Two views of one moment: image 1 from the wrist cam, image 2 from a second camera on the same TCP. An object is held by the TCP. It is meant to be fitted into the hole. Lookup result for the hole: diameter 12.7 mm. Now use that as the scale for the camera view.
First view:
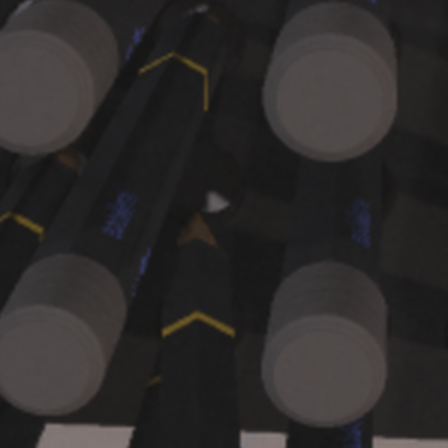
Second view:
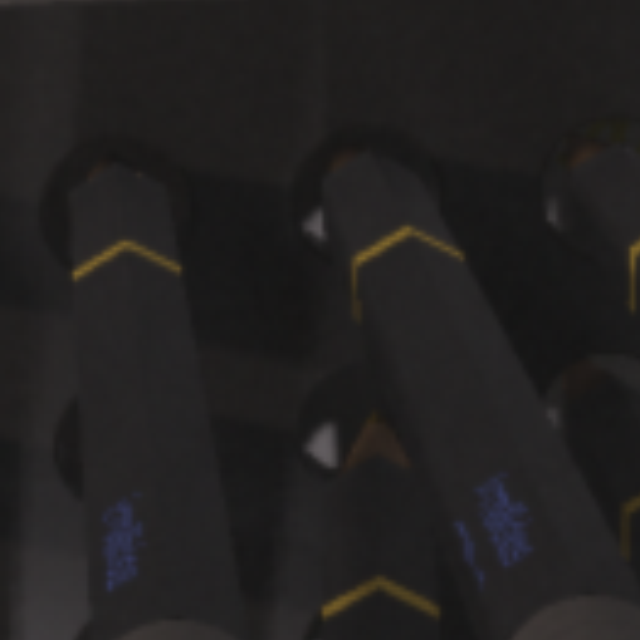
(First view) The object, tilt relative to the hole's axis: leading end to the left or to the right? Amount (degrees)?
Left, 6.3°

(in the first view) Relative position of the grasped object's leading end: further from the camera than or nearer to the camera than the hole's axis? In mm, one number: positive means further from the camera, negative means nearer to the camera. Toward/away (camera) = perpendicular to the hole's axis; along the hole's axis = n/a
2.9

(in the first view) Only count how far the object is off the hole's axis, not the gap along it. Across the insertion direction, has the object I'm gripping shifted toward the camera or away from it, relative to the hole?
It has shifted away from the camera.
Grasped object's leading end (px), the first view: (195, 214)
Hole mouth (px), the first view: (199, 185)
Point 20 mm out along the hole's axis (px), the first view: (183, 231)
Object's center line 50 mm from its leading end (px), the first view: (198, 357)
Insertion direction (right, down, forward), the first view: [0.12, -0.49, 0.86]
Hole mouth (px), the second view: (370, 432)
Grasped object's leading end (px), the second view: (376, 416)
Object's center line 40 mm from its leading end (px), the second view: (379, 596)
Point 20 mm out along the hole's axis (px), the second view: (399, 513)
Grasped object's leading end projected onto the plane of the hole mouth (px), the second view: (371, 400)
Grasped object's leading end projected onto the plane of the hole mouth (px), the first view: (199, 205)
